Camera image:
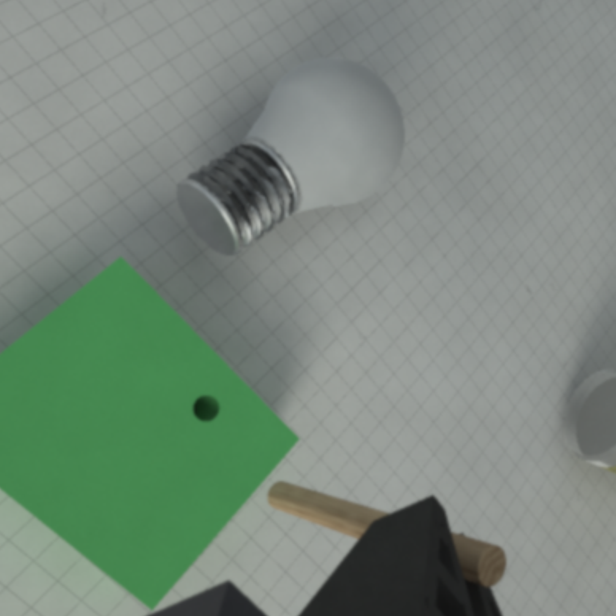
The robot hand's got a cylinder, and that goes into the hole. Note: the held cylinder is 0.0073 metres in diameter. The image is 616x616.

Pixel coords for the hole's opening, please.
(206, 408)
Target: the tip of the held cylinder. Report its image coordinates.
(279, 495)
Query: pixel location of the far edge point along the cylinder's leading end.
(291, 495)
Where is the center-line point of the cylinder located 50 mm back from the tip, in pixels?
(398, 534)
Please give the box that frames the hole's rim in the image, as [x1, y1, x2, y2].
[192, 395, 219, 421]
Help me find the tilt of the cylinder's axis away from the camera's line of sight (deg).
31 deg
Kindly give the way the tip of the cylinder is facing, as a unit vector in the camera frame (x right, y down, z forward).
[-0.66, 0.00, 0.76]
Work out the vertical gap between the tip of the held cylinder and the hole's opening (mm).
20.8 mm
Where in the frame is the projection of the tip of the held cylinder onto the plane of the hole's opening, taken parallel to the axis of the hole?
(250, 489)
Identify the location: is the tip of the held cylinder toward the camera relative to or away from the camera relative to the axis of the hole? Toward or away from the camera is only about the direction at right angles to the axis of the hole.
Away
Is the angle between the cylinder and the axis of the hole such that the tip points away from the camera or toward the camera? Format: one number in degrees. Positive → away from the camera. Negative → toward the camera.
-7
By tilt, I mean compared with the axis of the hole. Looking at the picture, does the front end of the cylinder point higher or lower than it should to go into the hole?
higher
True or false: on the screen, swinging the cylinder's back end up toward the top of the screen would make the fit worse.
False
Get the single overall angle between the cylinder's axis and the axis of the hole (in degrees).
8 deg
